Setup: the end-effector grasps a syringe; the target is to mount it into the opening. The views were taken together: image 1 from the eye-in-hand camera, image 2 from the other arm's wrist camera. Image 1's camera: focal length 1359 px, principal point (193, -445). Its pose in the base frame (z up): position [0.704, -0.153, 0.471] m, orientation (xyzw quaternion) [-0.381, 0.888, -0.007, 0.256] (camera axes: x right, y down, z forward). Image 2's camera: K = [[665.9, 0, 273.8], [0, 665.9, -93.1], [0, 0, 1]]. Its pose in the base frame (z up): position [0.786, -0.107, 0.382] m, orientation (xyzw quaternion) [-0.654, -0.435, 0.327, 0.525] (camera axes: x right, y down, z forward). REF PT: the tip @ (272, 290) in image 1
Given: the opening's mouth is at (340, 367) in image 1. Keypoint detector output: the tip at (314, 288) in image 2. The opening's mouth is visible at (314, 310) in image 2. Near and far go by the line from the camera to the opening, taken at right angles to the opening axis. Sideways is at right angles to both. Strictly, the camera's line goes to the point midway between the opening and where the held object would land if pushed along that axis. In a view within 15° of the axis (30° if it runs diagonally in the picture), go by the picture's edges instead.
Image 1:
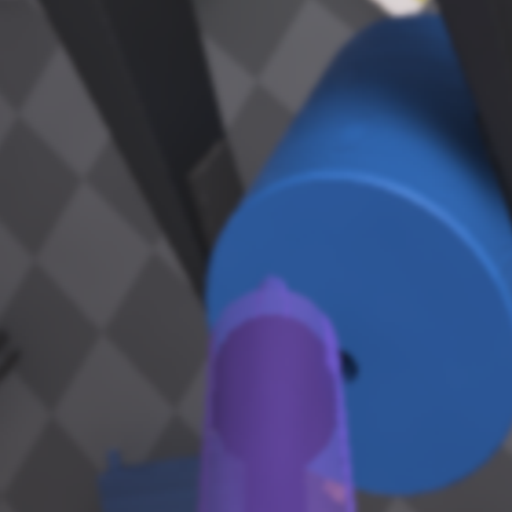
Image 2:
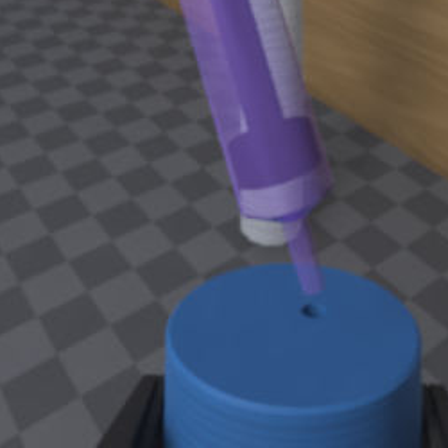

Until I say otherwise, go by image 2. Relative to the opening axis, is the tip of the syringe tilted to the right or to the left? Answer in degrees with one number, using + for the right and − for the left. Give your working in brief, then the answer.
Tip at (314, 288)
30 mm back along its center line: (256, 89)
If it were straight, that would be at (316, 82)
The difference has a component of 60.3 px to the left
At about 6.61 px/mm, that's 60.3 / 6.61 = 9.1 mm
Its back end leans asin(9.1 / 30) = 18° that way, so its tip points to the right
So: 18
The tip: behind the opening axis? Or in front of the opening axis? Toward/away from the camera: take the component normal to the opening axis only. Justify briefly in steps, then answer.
Image 2: tip at (314, 288), opening at (314, 310)
Image 1: tip at (272, 290), opening at (340, 367)
Let g be the gap along the axis, d the offset away from image 2's camera, and s the offset to the right in image 2
s ≈ 0.0 mm
In image 2 it looks 2.8 mm out along the axis: 0.88 g + 0.47 d = 2.8
In image 1 it looks -10.6 mm across the axis (right is positive): 0.63 d - 0.78 s = -10.6
Solving: g = 12.2 mm, d = -16.8 mm
So: In front
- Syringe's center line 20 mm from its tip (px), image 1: (274, 389)
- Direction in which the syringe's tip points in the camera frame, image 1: [0.05, 0.01, 1.00]
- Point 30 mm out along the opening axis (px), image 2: (315, 133)
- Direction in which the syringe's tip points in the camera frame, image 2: [0.29, 0.95, -0.10]
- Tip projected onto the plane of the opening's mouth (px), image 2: (314, 374)
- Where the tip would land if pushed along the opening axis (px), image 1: (300, 237)
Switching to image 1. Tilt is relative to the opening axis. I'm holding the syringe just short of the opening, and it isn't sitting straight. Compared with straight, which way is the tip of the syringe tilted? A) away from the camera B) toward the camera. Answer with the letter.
A
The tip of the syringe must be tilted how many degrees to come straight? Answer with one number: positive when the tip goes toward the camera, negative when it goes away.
+10°
